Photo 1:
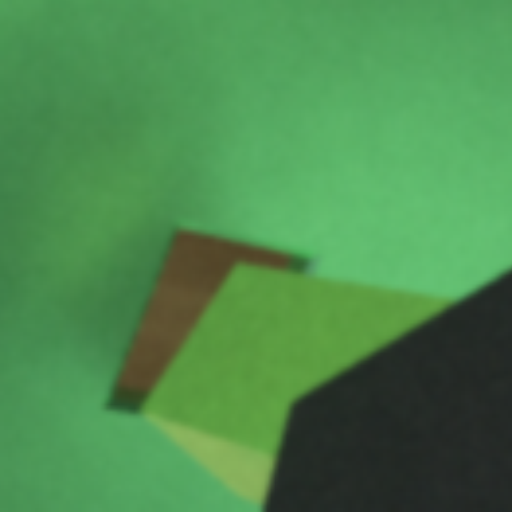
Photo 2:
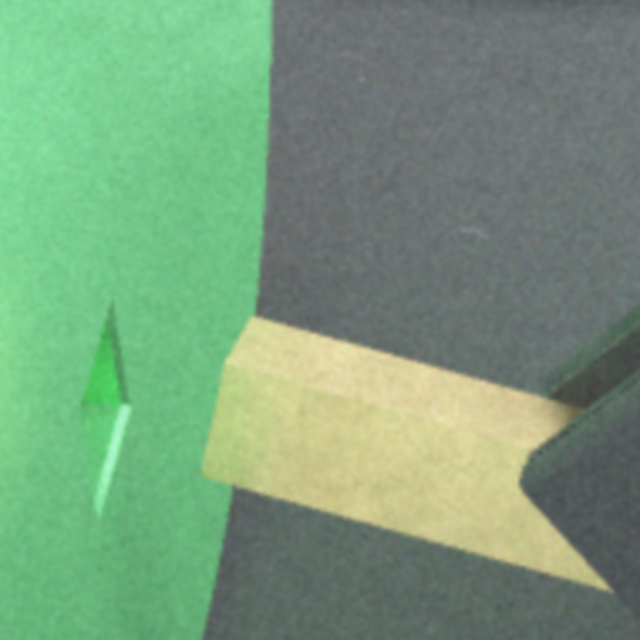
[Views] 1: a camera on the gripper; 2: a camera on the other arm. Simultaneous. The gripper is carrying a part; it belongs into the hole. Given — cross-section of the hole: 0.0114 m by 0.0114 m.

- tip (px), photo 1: [238, 377]
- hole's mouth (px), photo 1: [218, 327]
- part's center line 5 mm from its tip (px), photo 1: [277, 387]
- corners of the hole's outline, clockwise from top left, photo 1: [181, 229], [313, 259], [255, 423], [113, 401]
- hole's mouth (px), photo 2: [105, 408]
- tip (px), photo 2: [226, 395]
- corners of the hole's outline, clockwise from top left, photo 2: [111, 307], [128, 406], [99, 509], [81, 411]
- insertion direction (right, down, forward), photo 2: [-0.99, -0.08, 0.07]
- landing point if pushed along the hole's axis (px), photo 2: [108, 386]
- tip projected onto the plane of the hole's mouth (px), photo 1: [193, 334]
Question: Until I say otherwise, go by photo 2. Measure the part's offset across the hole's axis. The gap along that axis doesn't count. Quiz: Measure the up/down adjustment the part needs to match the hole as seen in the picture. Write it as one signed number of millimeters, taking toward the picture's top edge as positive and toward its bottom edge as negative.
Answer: -2 mm
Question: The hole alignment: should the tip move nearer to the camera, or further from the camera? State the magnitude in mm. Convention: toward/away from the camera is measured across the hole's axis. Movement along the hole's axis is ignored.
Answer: 1 mm nearer
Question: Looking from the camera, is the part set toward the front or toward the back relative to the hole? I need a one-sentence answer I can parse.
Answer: It is set toward the back.
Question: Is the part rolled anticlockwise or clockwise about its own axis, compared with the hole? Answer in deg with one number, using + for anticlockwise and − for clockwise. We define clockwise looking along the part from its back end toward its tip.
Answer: -23.1
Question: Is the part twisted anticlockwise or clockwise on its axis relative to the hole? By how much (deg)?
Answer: 23.1 deg clockwise
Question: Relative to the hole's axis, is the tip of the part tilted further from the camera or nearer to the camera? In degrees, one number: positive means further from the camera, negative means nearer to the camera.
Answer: -4.1
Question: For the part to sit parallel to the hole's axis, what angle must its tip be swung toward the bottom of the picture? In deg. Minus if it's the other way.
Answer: 11.3
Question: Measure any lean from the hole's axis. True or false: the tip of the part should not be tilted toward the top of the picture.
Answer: True
